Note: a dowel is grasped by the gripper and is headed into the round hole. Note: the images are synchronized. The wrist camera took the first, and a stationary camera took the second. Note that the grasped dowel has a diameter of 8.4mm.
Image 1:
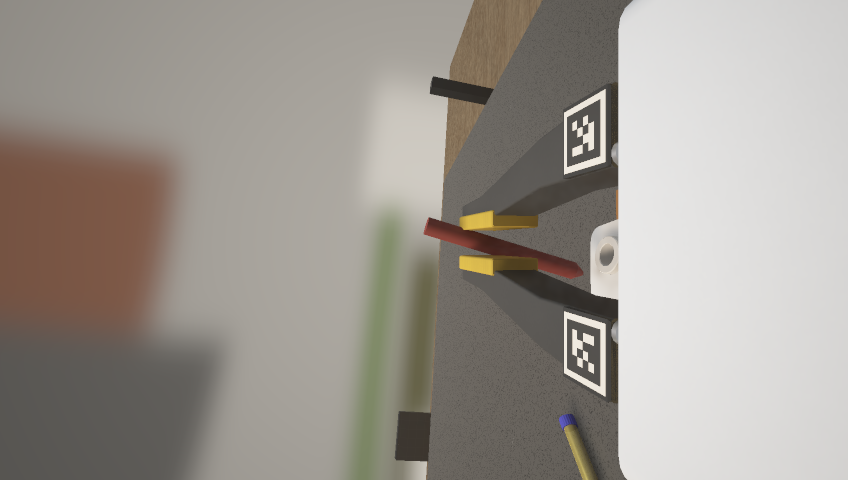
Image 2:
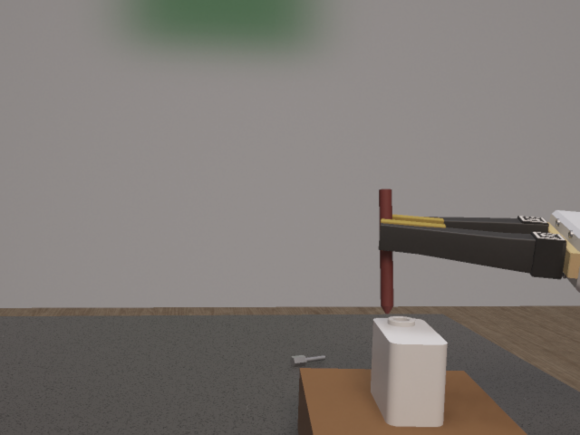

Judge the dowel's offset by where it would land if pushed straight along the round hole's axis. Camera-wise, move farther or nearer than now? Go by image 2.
Farther
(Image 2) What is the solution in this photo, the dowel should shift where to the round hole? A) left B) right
B
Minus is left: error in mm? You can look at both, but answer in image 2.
-9 mm
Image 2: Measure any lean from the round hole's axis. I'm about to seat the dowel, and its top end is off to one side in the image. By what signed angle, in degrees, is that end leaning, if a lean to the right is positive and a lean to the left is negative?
-3°
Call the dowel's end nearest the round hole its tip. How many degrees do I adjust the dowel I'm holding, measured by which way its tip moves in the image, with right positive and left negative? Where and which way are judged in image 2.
-3°
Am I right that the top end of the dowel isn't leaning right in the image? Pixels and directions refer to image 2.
Yes
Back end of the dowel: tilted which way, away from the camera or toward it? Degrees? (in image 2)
Away from the camera, 9°
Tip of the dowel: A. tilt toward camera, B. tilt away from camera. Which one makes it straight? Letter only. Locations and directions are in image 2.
B
